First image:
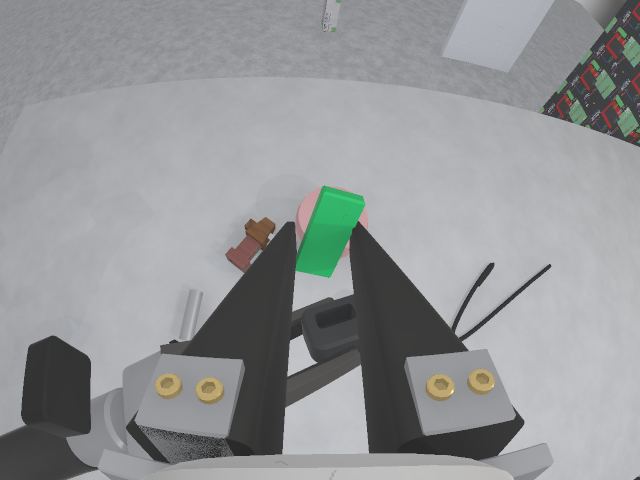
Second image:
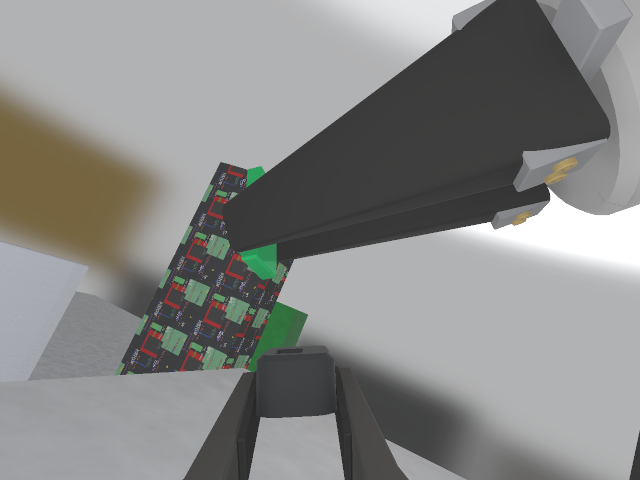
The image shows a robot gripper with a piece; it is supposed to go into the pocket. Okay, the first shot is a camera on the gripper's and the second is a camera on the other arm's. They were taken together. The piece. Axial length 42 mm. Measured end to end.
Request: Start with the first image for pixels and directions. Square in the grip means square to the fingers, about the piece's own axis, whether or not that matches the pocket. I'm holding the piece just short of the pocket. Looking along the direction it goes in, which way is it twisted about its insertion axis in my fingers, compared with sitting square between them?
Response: Counterclockwise

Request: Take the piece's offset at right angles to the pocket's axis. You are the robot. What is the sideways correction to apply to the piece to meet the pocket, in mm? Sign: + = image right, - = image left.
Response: +11.3 mm

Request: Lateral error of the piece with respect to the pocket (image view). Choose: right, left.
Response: Left

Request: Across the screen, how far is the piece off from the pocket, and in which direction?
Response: 11.3 mm to the left

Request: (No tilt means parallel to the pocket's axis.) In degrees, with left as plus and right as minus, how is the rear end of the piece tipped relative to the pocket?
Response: -19°

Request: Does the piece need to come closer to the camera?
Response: Yes.

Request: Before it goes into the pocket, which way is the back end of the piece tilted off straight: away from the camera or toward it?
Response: The back end is tilted 7° away from the camera.

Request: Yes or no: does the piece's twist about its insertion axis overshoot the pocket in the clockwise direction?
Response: Yes
